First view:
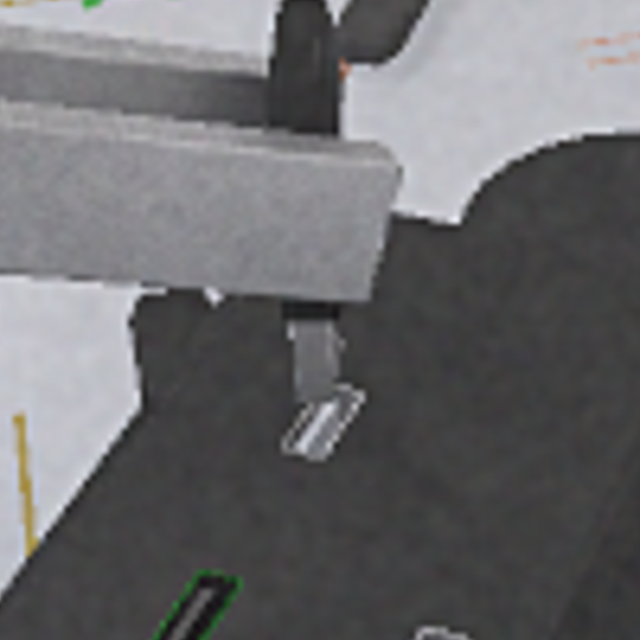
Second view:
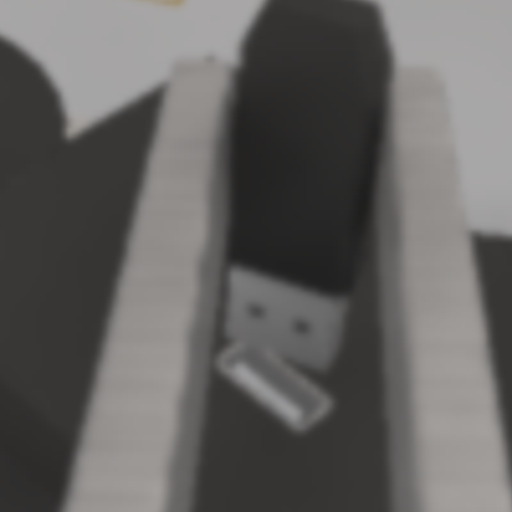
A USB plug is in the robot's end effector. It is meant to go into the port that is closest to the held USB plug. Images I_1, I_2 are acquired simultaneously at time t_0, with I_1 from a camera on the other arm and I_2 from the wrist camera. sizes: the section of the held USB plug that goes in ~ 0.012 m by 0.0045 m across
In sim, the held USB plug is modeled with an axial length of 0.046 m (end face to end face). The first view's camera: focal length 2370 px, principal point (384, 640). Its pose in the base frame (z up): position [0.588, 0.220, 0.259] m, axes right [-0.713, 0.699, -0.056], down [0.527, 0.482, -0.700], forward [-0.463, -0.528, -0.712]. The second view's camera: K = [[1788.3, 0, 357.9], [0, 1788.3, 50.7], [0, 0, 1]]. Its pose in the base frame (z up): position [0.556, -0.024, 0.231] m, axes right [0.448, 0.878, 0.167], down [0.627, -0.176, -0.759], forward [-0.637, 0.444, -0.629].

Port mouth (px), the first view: (323, 420)
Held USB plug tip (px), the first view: (319, 375)
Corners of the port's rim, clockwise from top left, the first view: (326, 385), (362, 394), (321, 456), (284, 448)
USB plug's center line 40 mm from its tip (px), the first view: (303, 70)
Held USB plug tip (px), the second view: (282, 342)
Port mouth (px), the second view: (273, 382)
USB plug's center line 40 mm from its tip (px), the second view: (317, 54)
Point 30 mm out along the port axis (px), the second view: (313, 194)
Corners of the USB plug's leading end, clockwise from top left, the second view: (240, 311), (339, 346), (325, 373), (224, 338)
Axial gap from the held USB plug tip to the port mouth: 7.0 mm
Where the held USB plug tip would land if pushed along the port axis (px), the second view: (273, 382)
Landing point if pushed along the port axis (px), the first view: (323, 420)

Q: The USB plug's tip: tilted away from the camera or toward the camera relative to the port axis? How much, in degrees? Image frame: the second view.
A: Toward, 2°

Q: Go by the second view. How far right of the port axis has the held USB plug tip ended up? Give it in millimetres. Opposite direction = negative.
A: 0.0

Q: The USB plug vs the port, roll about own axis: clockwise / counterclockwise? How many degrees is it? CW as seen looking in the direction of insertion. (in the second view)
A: Counterclockwise, 20°

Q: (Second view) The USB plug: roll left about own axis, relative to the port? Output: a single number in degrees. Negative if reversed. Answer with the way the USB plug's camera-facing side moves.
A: -20

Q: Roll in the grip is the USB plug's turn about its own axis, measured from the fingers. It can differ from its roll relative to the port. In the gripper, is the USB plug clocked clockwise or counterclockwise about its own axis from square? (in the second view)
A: Clockwise

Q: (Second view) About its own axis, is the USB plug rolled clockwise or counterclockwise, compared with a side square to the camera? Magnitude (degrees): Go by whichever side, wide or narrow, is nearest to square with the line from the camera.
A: Clockwise, 17°

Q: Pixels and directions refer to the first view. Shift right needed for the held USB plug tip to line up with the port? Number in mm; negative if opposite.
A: 0.0
